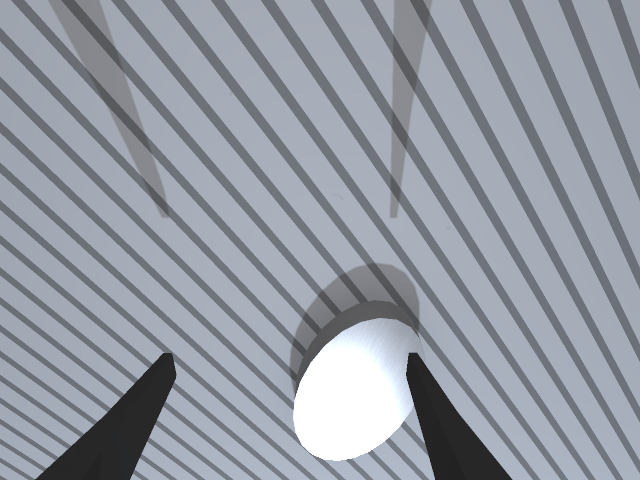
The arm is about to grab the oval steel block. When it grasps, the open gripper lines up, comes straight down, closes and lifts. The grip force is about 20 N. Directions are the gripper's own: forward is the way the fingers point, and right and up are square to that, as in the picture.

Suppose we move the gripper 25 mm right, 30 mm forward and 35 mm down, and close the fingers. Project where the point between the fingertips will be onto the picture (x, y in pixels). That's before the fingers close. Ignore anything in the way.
[347, 377]

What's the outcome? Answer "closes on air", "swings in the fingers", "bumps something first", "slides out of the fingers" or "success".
success

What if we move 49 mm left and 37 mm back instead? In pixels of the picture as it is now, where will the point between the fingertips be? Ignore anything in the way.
[99, 459]

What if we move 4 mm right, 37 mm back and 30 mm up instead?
[291, 373]

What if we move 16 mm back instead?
[287, 398]
